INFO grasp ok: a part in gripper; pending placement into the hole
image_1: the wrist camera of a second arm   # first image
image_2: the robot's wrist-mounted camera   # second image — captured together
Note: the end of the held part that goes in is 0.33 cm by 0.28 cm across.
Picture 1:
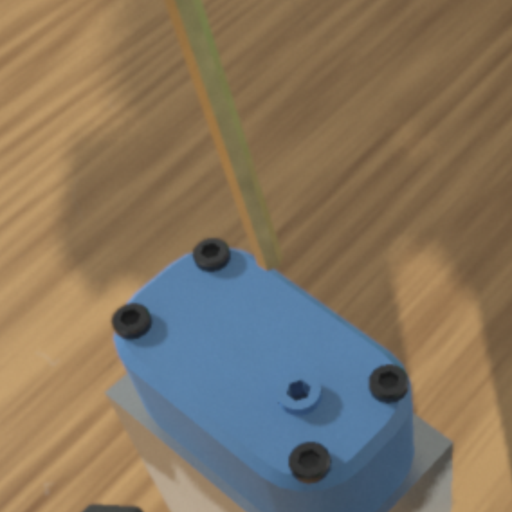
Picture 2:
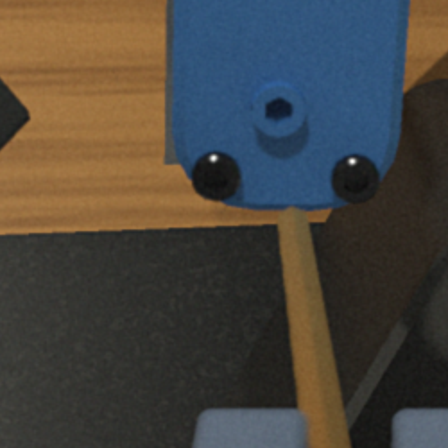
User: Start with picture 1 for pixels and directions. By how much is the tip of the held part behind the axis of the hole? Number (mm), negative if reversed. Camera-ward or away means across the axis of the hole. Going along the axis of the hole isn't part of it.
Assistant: 0
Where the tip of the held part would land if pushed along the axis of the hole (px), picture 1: (300, 390)
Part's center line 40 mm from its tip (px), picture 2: (320, 408)
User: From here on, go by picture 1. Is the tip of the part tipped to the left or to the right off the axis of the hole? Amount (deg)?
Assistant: Right, 4°
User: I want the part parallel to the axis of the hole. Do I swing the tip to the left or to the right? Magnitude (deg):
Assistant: Left, 4°
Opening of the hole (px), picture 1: (298, 390)
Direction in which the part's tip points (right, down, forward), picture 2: [-0.09, -0.23, 0.97]
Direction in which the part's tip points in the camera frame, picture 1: [0.10, 0.58, 0.81]
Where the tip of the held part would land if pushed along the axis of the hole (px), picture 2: (279, 112)
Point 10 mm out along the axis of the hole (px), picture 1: (290, 353)
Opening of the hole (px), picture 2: (278, 111)
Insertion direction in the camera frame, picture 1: [0.01, 0.52, 0.85]
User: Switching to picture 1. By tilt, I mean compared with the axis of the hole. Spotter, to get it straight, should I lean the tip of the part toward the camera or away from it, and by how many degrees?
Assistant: Away from the camera, 5°
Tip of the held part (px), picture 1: (270, 262)
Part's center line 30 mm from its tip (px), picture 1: (201, 56)
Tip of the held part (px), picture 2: (292, 221)
